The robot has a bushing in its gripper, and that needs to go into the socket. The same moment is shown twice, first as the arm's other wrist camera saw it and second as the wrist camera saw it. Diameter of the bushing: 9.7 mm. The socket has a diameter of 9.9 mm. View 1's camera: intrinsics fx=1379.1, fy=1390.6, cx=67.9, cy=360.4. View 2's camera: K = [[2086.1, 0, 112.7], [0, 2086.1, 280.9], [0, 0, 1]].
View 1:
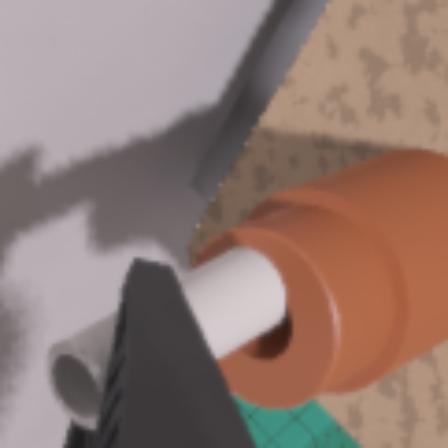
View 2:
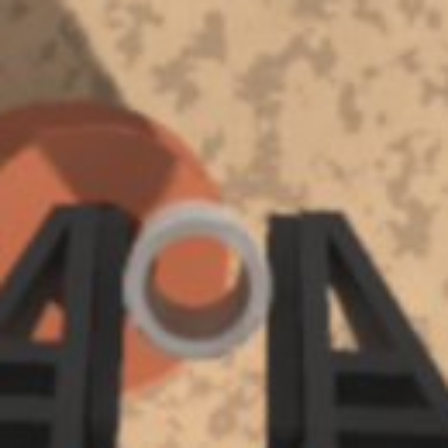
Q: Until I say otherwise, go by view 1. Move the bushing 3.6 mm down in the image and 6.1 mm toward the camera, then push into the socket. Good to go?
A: Not yet. That move goes the wrong way. Swing the bushing's rear end 4° up in the image and 8° toward the camera, pivoting on its tip. Move the bushing 3.6 mm down in the image and 6.1 mm away from the camera. Then slide it straight in.
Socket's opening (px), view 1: (257, 320)
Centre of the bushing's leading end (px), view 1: (251, 288)
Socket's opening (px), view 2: (96, 262)
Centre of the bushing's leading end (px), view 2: (194, 261)
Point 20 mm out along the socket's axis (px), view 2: (128, 281)
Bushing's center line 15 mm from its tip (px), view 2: (195, 274)
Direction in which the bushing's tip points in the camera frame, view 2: [0.03, -0.07, 1.00]
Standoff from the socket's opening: 5.9 mm
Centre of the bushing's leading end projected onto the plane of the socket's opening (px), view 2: (183, 256)
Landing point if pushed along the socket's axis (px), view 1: (281, 275)
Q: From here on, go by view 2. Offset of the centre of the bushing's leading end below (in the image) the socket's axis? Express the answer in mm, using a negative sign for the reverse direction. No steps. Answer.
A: -0.4
